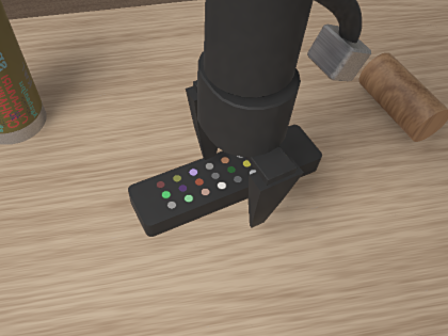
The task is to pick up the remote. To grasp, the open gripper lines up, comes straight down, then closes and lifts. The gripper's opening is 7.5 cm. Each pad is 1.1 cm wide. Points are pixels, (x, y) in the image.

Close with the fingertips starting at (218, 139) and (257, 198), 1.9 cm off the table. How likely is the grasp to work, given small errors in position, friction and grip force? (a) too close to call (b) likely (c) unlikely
a
